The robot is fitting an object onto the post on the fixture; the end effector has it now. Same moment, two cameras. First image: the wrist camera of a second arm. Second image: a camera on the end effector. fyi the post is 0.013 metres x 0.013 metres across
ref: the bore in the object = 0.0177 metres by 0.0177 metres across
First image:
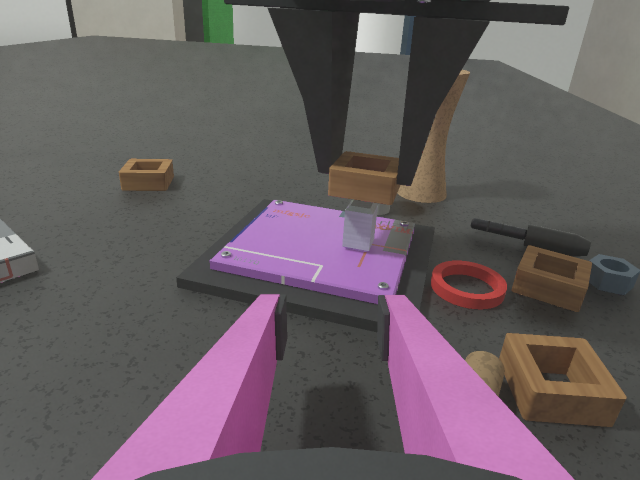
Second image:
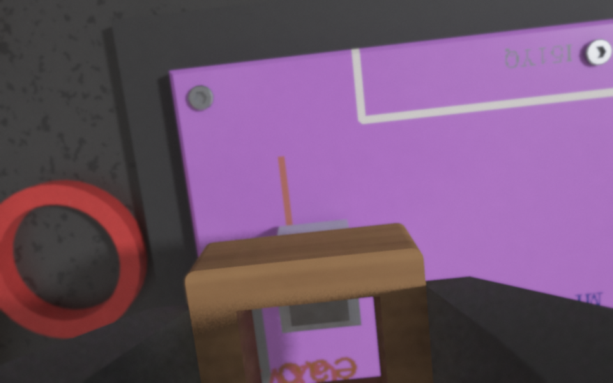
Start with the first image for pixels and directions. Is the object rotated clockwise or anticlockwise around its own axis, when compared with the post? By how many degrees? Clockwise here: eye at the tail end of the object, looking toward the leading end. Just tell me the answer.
0°
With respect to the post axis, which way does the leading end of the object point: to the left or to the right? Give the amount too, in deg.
0°
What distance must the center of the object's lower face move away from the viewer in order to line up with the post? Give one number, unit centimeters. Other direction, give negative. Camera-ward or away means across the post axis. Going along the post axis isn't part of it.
-0.20
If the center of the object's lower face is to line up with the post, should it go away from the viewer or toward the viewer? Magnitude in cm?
Toward, 0.20 cm
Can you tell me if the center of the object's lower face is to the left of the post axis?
No
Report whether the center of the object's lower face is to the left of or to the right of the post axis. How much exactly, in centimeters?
Right, 0.10 cm
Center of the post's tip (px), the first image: [362, 203]
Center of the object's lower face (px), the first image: [365, 189]
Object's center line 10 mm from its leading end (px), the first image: [367, 168]
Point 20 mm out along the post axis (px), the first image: [366, 162]
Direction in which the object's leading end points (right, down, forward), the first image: [-0.04, 0.89, 0.46]
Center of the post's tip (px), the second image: [317, 296]
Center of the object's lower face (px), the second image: [314, 326]
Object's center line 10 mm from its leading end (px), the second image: [315, 360]
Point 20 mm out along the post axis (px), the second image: [318, 358]
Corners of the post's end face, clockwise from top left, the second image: [284, 271], [343, 265], [349, 320], [291, 326]
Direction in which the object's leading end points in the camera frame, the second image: [0.01, -0.20, 0.98]
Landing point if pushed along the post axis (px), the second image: [314, 309]
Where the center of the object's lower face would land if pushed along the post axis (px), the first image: [364, 202]
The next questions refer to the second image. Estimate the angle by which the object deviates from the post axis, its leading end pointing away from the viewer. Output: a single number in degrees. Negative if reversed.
0
